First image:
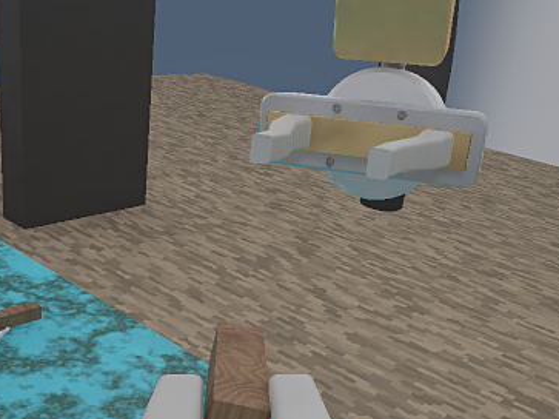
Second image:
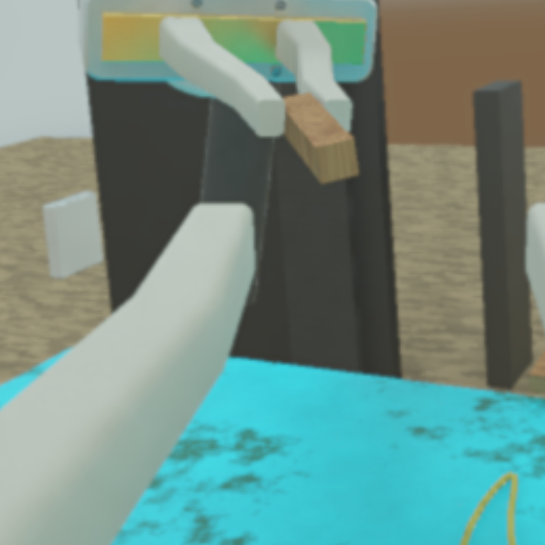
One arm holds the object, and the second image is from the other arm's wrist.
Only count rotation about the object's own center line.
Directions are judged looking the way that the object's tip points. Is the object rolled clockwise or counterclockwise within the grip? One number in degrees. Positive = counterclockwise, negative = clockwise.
-13
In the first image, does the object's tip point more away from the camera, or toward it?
Away
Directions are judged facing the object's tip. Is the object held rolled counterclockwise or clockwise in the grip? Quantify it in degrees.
Counterclockwise, 13°
